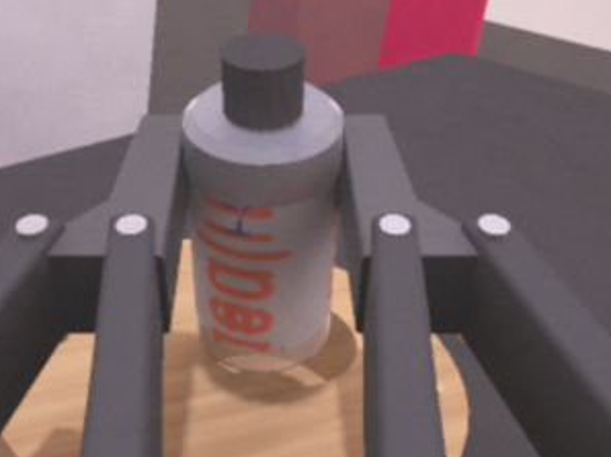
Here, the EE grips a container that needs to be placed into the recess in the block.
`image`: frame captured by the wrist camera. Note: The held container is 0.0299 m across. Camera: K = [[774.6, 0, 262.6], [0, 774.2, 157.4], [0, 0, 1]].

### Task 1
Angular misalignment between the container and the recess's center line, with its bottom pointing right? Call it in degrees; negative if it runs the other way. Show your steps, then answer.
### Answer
Bottom at [263, 326]
50 mm back along its center line: [263, 142]
If it were straight, that would be at [295, 119]
The difference has a component of 27.0 px left
At about 5.1 px/mm, that's 27.0 / 5.1 = 5.3 mm
Its upper end leans asin(5.3 / 50) = 6° that way, so its bottom points right
=> 6

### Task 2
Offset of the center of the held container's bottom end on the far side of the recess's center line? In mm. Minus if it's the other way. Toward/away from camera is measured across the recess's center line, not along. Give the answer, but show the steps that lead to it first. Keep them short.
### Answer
Bottom at [263, 326], recess at [277, 334]
Gap along the axis ≈ 5.4 mm
Pushed straight in, it lands at [259, 346]
Its miss has a component of 15.2 px to the near side
Scale that way ≈ 2.51 px/mm
Offset = 15.2 / 2.51 = 6.1 mm
=> -6.1

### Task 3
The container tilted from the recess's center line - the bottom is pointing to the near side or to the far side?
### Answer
Far side

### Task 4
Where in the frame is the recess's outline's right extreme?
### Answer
[357, 347]

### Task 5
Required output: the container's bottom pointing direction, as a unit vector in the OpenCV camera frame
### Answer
[0.00, 0.82, 0.57]

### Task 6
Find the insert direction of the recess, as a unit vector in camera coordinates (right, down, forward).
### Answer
[-0.13, 0.92, 0.37]

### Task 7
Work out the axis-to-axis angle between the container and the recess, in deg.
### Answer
15°

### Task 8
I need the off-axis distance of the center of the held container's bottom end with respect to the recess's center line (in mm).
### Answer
7.1 mm
